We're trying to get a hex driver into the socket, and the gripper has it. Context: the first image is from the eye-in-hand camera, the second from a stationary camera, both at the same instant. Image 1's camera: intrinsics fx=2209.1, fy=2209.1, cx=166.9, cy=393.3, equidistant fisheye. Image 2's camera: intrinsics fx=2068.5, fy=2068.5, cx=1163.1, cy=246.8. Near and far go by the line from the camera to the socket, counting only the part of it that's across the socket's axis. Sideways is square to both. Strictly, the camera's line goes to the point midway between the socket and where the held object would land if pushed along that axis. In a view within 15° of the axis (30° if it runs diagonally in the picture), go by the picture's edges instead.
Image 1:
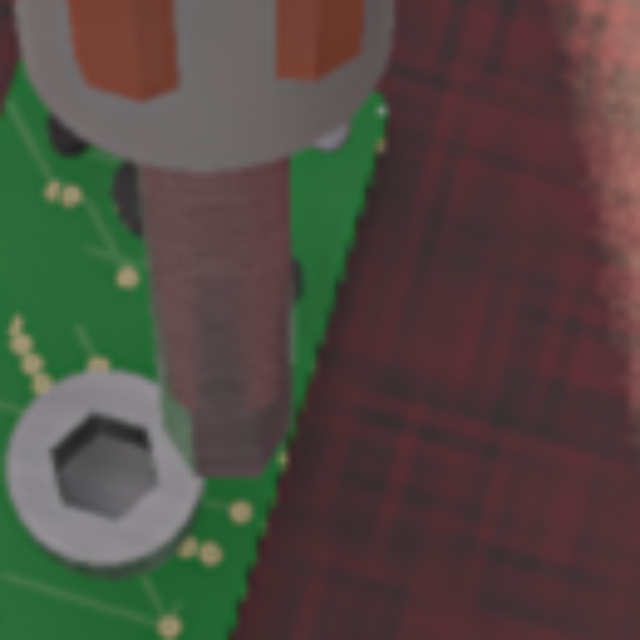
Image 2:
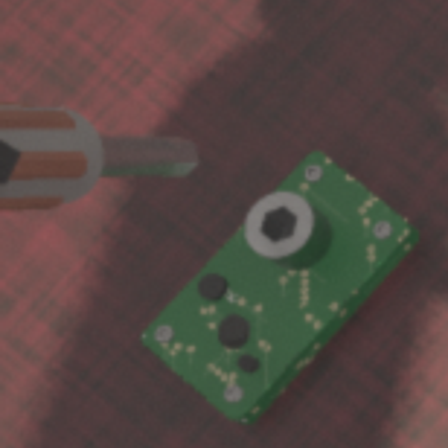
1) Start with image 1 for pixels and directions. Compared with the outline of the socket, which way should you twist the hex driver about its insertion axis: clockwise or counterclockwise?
Twist it clockwise.
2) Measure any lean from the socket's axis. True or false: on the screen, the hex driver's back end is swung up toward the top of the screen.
True
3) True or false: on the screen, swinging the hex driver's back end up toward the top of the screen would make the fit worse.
True
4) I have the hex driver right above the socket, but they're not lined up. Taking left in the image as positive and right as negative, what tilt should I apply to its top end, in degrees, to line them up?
-2°
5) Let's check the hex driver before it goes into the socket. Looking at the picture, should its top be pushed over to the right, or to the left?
Right
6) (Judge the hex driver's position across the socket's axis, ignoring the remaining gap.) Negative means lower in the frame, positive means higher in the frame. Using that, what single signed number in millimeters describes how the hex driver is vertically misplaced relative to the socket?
-3.2 mm
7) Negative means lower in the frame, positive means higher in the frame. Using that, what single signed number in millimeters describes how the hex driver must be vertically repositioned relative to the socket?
+3.2 mm
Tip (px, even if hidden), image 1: (227, 431)
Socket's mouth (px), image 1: (104, 466)
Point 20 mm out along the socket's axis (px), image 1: (92, 425)
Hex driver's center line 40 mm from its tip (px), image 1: (209, 90)
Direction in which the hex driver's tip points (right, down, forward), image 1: [0.05, 0.52, 0.86]
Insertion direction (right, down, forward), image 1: [0.02, 0.20, 0.98]
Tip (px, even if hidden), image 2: (183, 156)
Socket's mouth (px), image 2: (278, 224)
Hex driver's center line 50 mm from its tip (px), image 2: (47, 156)
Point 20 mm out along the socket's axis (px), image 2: (243, 200)
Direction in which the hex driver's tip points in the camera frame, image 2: [0.12, -0.04, 0.99]
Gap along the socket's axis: 34.4 mm
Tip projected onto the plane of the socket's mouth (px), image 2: (248, 199)
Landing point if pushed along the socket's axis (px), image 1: (225, 501)
